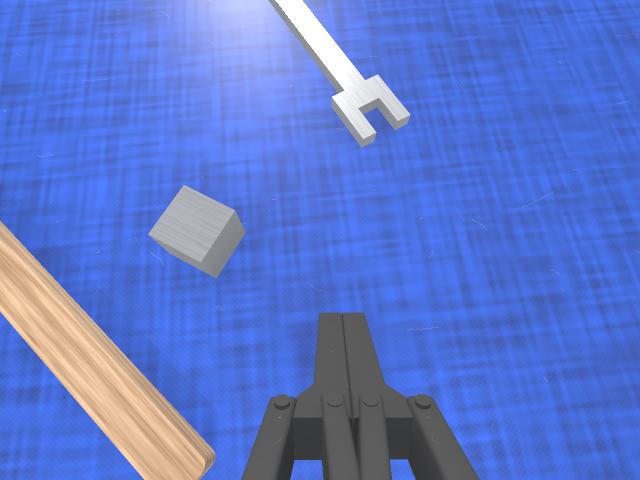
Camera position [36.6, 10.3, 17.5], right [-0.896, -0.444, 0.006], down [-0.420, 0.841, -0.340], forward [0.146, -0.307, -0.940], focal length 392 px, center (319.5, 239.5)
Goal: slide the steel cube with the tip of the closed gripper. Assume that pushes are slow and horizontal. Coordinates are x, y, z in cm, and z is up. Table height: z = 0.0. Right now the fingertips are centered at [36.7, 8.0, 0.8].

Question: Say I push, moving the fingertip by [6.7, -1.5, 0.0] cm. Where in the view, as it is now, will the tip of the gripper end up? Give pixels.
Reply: [223, 232]

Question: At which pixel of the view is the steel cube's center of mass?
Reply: [200, 233]

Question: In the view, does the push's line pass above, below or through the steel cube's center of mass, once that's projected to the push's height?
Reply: Above it

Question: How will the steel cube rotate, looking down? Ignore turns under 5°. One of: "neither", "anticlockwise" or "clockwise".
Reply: anticlockwise
